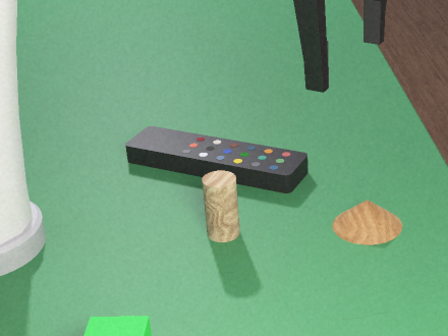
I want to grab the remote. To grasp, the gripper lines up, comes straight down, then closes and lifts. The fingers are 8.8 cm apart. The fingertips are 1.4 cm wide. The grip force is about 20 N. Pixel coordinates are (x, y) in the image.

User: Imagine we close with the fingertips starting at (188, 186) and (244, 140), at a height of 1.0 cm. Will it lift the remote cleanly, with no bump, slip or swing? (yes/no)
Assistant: yes
